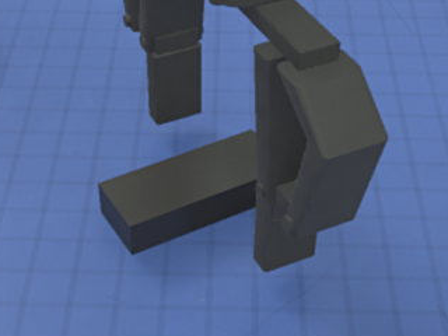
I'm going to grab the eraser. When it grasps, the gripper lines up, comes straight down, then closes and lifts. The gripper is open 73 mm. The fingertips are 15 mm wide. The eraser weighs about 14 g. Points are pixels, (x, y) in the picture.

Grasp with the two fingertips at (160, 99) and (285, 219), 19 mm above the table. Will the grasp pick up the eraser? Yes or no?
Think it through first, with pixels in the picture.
Way in: clear.
Between the pads: nothing. They close 6 mm short of it.
Answer: No
